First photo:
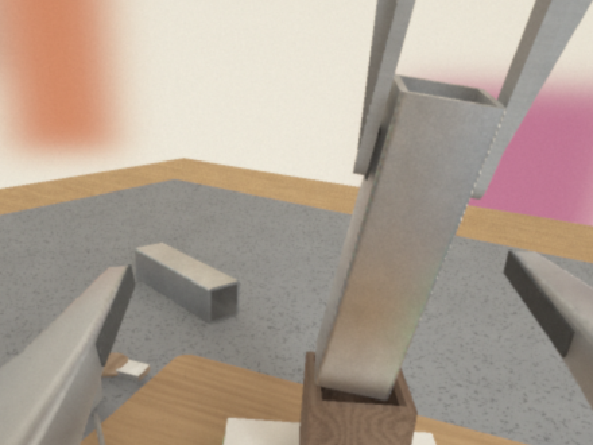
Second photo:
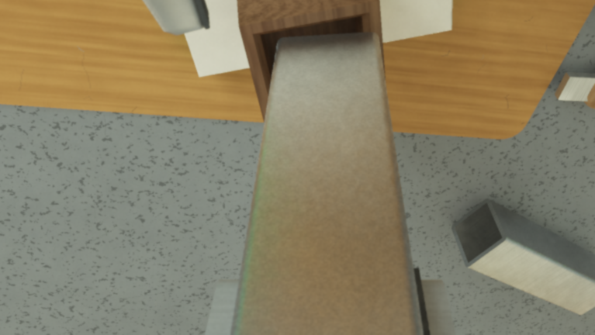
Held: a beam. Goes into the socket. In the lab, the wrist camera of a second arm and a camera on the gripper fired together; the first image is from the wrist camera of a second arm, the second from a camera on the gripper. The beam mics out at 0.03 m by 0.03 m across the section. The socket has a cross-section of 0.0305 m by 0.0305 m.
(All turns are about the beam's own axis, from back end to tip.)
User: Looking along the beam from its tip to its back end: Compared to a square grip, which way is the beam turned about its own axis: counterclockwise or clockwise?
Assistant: clockwise
